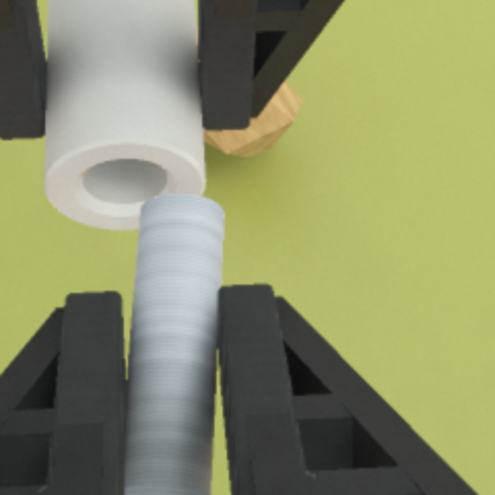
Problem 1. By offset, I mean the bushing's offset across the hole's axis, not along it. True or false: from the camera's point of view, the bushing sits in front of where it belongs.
True
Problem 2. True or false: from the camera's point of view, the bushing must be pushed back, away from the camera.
True
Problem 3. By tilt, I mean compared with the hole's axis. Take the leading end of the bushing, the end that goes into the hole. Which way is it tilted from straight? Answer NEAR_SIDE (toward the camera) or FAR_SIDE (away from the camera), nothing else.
NEAR_SIDE
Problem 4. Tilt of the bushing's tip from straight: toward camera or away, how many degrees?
Toward, 6°
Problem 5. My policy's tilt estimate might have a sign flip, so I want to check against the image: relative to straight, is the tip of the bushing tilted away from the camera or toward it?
The tip is tilted toward the camera.
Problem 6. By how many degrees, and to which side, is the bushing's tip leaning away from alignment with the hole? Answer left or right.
6 degrees, right
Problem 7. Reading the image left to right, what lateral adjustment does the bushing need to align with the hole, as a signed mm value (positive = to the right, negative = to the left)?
-5.6 mm
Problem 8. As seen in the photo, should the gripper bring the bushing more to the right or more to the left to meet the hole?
It should bring it more to the left.
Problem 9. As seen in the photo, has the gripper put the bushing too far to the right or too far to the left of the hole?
It has put it too far to the right.
